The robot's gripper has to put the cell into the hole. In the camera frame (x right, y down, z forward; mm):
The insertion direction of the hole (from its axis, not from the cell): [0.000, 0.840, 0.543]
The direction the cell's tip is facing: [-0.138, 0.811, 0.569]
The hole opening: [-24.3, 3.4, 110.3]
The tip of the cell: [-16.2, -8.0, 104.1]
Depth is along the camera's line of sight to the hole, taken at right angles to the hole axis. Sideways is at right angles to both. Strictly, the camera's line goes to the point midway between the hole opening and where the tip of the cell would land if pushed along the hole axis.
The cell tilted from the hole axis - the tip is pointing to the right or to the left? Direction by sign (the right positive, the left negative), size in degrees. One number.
-7

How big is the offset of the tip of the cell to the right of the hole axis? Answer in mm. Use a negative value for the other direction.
8.1

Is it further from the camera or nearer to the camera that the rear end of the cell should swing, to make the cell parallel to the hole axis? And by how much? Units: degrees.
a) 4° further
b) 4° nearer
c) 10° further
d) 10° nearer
a
